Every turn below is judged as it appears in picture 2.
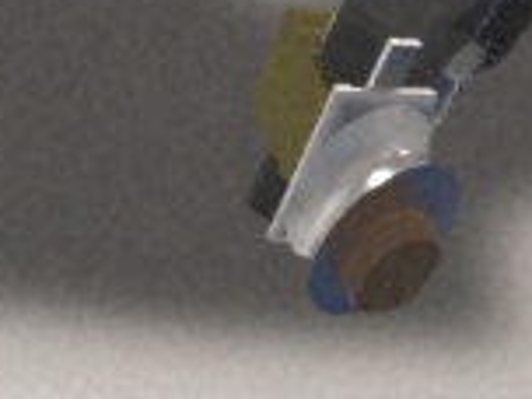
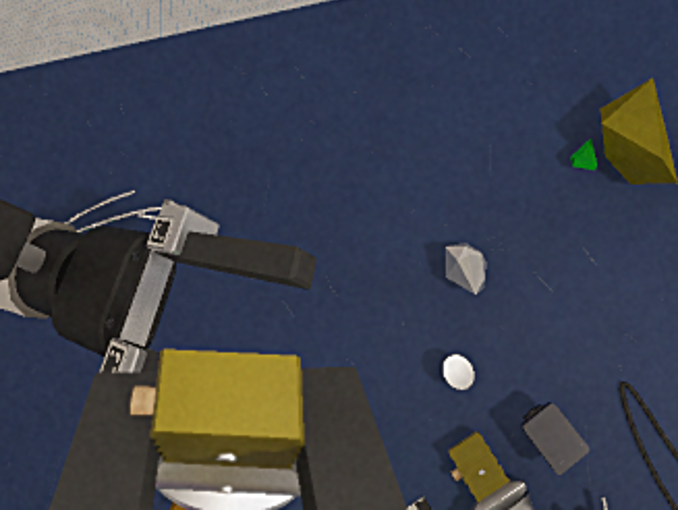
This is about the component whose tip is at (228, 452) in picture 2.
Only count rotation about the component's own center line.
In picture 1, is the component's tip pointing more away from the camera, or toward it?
toward
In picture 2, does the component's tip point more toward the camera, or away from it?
away
